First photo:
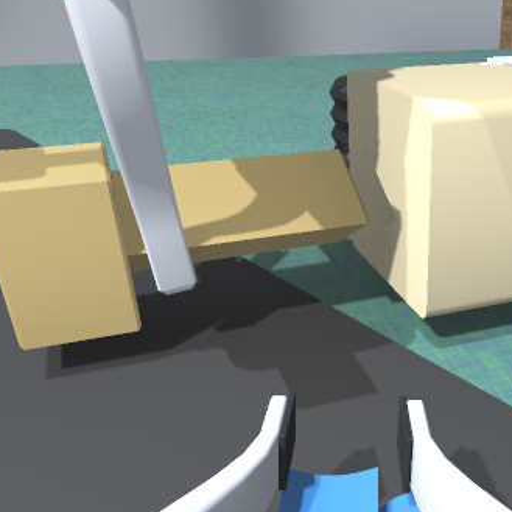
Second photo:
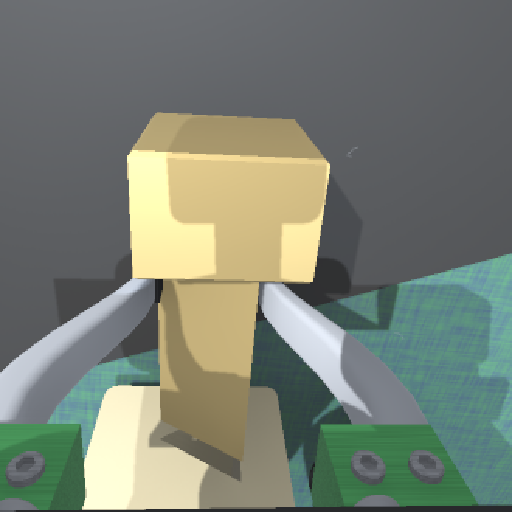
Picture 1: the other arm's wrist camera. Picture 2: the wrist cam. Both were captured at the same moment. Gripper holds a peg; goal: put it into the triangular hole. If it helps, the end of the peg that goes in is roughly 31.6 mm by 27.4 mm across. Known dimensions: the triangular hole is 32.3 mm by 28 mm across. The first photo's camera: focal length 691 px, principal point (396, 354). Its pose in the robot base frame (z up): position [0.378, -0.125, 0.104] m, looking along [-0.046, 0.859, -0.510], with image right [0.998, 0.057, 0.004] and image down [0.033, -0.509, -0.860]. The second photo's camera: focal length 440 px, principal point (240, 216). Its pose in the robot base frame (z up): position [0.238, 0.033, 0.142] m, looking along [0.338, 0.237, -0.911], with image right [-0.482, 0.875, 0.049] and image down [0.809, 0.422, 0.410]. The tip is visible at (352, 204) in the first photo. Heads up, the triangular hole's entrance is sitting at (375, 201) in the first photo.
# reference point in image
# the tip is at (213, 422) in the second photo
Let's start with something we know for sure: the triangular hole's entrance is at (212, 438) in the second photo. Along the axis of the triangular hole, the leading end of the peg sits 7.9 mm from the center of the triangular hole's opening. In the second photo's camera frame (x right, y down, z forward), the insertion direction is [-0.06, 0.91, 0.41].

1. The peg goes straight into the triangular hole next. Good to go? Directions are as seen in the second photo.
Yes. It's lined up and straight, so push it straight in.
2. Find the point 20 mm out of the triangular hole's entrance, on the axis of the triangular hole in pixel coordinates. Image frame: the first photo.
(316, 209)
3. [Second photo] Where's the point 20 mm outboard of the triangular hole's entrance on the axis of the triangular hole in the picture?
(214, 396)
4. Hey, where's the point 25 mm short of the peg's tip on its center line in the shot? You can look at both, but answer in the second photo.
(216, 366)
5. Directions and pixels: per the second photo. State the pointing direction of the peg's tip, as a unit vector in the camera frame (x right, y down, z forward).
[-0.06, 0.91, 0.41]
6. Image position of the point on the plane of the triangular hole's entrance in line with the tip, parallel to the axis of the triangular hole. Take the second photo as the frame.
(212, 438)
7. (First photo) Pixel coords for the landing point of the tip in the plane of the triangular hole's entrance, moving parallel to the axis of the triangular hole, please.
(375, 201)
